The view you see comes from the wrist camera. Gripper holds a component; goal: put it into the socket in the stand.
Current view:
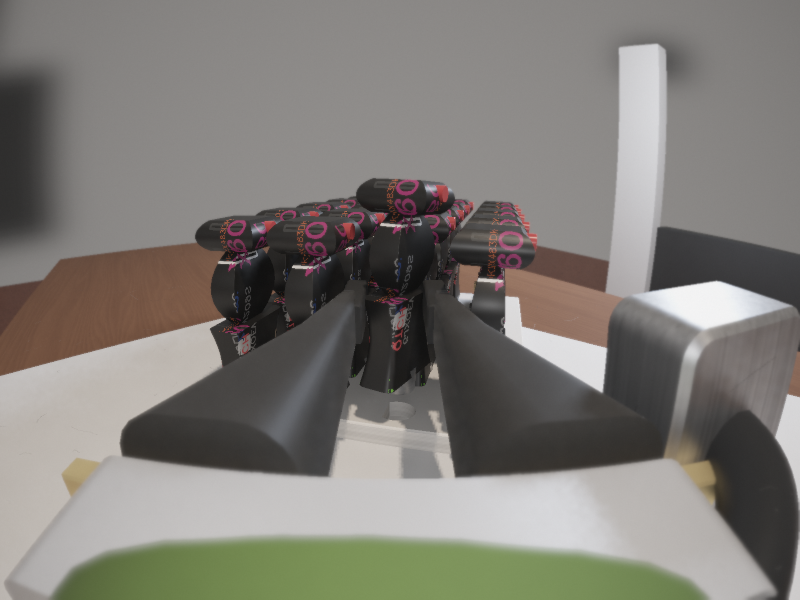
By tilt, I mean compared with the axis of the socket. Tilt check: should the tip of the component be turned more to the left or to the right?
right
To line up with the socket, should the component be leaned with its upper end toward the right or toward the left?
Its upper end should be leaned toward the left.
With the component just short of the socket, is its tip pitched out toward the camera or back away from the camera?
Out toward the camera
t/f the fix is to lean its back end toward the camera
true
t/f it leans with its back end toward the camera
false
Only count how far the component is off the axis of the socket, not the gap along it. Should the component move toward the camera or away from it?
toward
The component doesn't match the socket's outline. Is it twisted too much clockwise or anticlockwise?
clockwise
